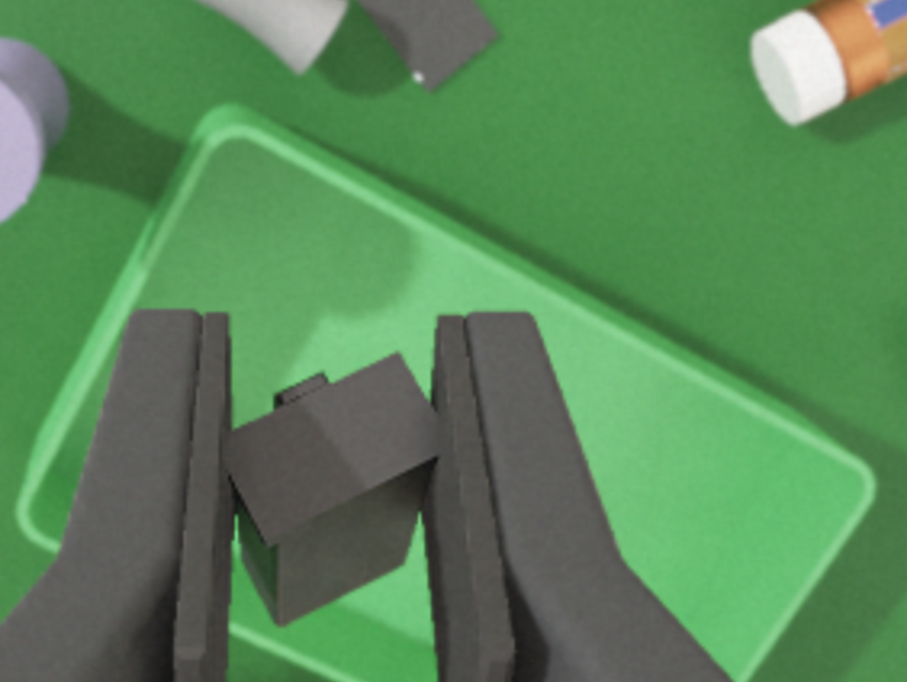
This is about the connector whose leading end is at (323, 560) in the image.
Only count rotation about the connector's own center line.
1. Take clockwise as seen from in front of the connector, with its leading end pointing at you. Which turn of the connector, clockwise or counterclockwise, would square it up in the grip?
Counterclockwise
